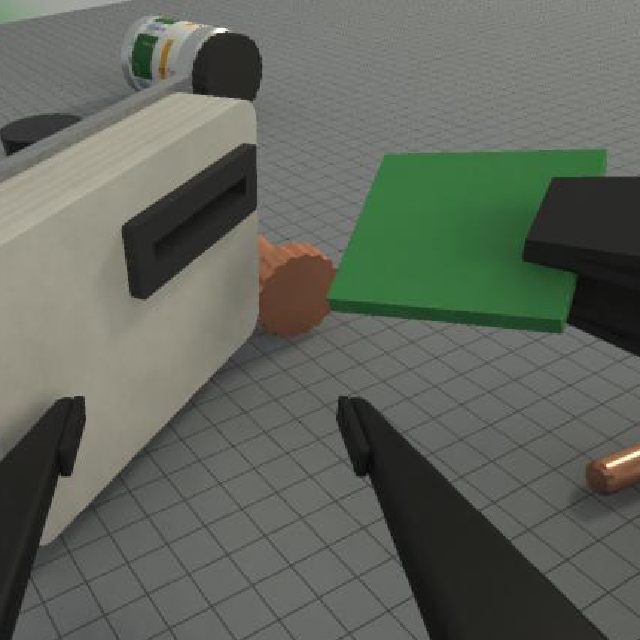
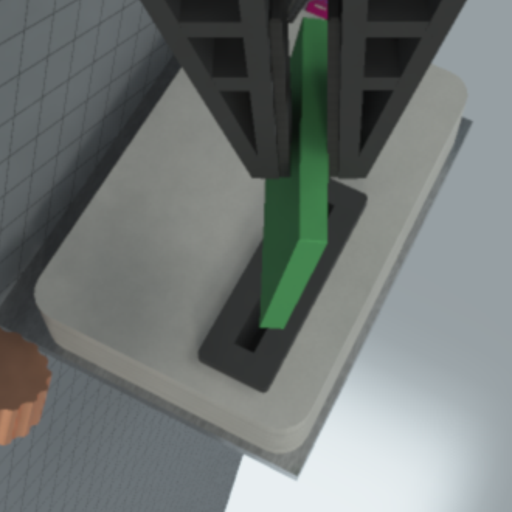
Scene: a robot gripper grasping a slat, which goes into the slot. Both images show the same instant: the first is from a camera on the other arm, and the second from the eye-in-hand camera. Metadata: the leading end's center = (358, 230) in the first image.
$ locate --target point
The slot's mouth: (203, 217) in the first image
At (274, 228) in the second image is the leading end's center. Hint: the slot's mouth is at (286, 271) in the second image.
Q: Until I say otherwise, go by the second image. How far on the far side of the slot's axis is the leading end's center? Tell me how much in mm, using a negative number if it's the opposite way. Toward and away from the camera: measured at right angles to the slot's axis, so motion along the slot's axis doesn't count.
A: -6

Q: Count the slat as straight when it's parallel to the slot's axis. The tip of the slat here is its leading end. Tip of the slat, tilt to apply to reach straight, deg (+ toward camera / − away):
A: 3.8°

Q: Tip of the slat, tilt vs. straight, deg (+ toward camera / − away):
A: -3.8°

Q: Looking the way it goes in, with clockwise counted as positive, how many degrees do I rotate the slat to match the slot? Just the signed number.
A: +25.9

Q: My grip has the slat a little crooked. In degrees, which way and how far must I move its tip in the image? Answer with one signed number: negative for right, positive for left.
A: -7.9°

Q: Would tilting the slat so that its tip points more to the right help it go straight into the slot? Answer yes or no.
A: yes

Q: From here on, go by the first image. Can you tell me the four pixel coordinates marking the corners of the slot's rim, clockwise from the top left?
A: (153, 243), (245, 175), (245, 194), (155, 264)

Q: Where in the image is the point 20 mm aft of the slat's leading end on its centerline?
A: (454, 233)

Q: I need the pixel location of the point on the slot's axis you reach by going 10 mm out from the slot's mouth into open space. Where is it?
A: (242, 224)

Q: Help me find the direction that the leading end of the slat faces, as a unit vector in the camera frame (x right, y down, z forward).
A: [-0.83, -0.16, 0.54]

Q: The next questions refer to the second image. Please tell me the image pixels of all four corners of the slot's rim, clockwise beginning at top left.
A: (315, 196), (335, 205), (254, 353), (233, 343)

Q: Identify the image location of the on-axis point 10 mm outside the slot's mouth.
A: (287, 252)

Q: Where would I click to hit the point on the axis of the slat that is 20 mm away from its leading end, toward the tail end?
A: (290, 185)

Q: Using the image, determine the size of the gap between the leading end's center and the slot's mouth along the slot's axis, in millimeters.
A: 34

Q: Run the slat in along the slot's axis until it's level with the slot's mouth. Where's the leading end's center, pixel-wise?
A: (273, 298)

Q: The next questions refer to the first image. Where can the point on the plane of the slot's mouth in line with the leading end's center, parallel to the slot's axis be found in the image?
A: (219, 204)
